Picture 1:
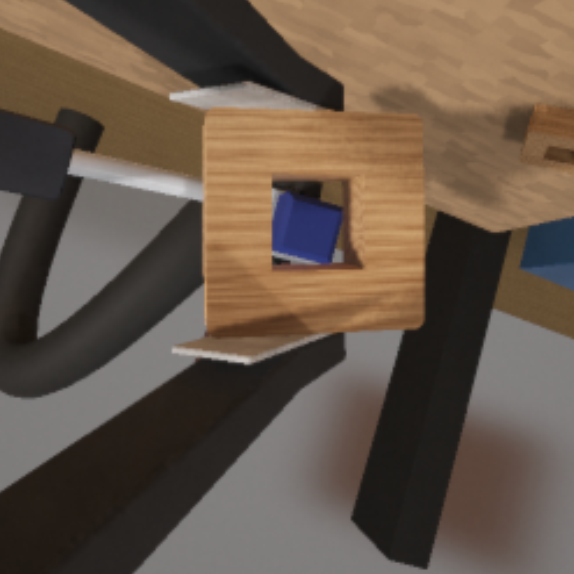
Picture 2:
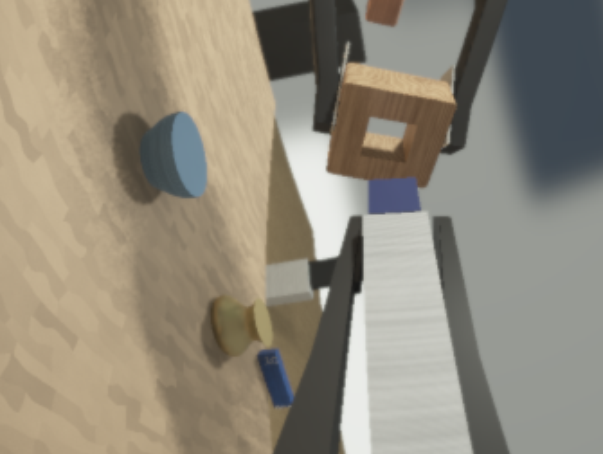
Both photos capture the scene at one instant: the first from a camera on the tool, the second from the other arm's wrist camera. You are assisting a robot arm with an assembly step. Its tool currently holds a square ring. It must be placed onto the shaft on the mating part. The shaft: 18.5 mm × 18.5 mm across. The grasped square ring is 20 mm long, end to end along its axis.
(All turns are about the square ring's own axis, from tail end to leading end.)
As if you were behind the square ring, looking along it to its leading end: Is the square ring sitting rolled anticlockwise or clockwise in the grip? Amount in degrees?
0 deg
